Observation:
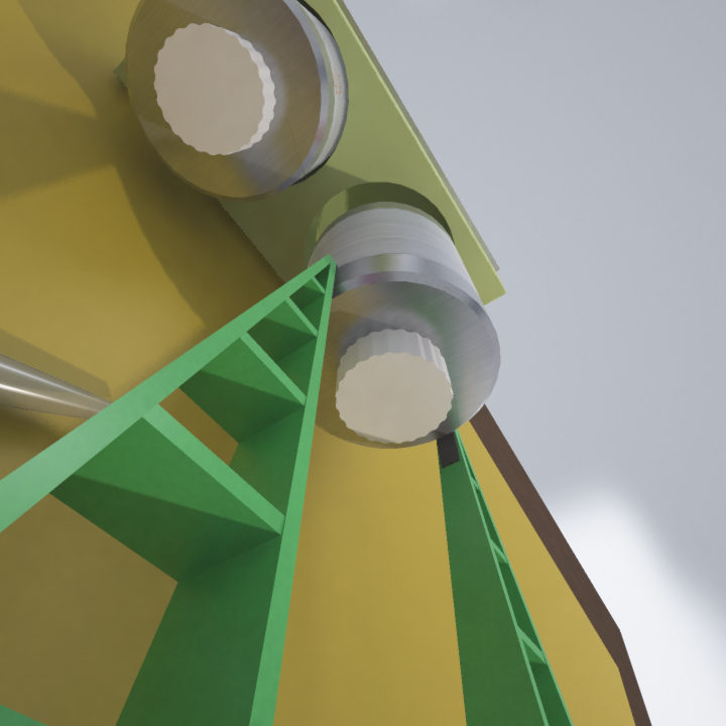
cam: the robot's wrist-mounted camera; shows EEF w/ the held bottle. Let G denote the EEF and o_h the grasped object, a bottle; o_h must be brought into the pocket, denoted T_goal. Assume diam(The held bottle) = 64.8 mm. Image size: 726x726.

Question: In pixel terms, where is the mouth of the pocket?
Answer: [378, 262]
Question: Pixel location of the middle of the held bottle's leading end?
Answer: [383, 277]
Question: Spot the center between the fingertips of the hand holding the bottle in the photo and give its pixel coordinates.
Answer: [390, 351]
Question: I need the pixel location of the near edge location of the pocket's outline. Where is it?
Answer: [391, 182]
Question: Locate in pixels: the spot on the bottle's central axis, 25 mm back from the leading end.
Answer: [385, 303]
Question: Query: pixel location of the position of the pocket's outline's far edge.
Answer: [367, 329]
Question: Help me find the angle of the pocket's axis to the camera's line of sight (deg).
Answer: 18
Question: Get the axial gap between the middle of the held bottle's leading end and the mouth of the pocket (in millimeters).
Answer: 10.3
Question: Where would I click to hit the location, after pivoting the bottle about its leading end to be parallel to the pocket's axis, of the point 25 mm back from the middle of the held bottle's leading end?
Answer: [379, 299]
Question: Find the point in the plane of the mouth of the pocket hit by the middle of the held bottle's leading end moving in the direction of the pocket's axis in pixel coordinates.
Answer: [384, 269]
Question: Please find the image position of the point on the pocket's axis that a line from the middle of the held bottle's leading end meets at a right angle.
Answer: [376, 269]
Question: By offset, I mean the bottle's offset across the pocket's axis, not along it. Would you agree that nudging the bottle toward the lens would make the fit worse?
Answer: No
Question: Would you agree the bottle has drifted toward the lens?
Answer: No
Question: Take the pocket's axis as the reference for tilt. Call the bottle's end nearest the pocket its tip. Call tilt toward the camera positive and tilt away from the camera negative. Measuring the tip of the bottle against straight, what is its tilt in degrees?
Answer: +3°
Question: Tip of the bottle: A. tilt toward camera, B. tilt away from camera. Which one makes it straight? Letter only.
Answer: B
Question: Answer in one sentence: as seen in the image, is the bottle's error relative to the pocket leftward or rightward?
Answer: Its error is rightward.
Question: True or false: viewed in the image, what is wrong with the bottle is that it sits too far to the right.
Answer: True
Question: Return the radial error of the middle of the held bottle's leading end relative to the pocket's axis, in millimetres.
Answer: 4.2
